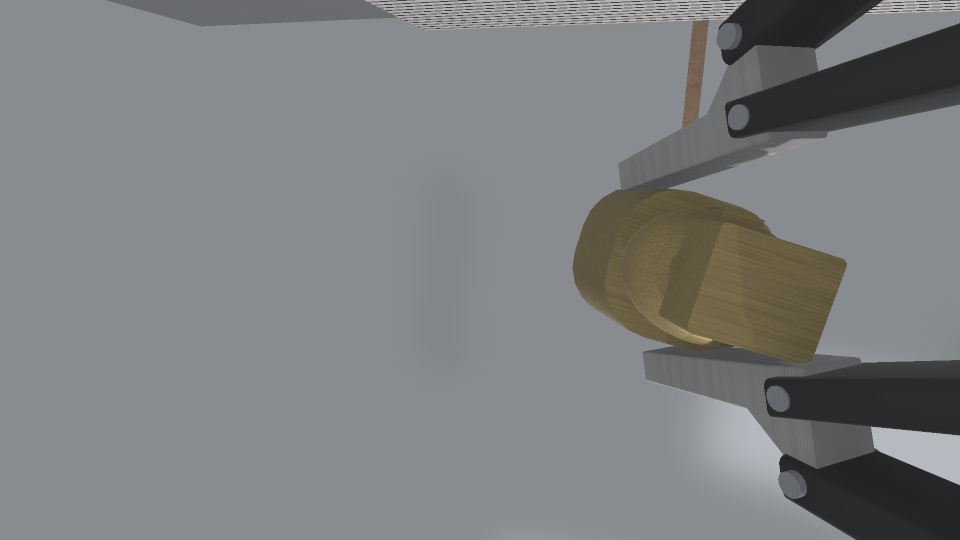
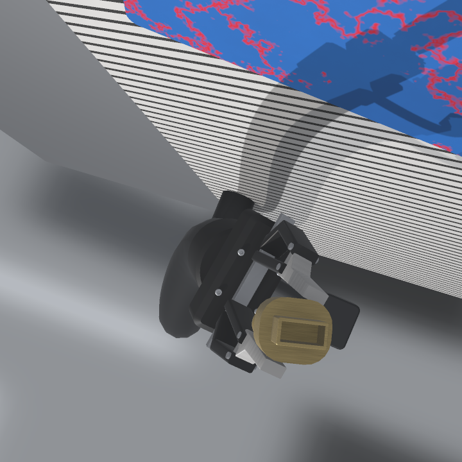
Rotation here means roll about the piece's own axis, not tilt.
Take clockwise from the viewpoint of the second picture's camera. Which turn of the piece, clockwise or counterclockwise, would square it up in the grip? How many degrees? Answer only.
Clockwise, 22°
